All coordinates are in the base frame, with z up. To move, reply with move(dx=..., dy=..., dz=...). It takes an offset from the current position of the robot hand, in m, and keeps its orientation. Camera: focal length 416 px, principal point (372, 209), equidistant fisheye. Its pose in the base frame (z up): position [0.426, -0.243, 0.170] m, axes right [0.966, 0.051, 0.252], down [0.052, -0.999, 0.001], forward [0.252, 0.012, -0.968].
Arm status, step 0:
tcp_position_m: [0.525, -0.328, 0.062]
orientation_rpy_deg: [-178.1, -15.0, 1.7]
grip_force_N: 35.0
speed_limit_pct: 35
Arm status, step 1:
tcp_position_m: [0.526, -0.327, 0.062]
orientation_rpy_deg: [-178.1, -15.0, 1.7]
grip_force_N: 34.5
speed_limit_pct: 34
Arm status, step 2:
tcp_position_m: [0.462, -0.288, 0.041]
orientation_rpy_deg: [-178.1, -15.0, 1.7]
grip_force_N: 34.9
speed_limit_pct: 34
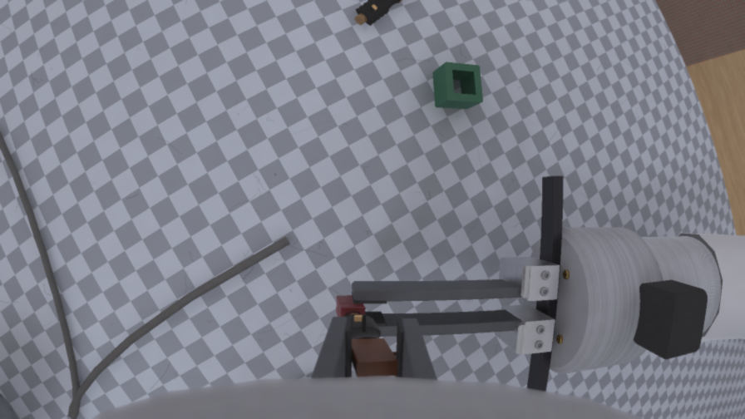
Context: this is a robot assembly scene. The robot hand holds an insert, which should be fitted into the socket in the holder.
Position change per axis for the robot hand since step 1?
[-0.064, 0.039, -0.021]
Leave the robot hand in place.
move(dx=0.000, dy=0.000, dz=0.000)
